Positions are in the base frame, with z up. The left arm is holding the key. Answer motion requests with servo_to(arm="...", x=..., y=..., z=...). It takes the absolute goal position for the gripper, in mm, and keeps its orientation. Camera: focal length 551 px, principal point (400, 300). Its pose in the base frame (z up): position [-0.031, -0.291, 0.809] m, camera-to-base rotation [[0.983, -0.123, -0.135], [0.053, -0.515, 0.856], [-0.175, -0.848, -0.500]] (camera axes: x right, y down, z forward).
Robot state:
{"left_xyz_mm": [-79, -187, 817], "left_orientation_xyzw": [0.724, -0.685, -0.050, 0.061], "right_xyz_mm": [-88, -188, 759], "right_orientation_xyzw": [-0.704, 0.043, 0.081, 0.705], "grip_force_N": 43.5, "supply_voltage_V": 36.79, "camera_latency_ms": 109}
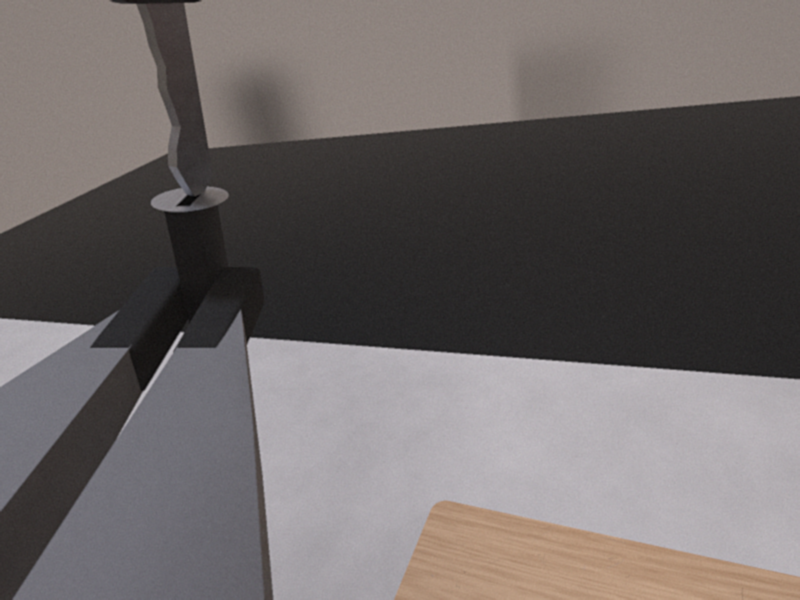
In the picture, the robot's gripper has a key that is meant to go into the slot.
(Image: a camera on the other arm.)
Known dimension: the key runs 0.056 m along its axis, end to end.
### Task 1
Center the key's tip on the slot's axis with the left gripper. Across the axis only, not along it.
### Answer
servo_to(arm="left", x=-79, y=-190, z=817)

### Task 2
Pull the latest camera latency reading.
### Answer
109 ms
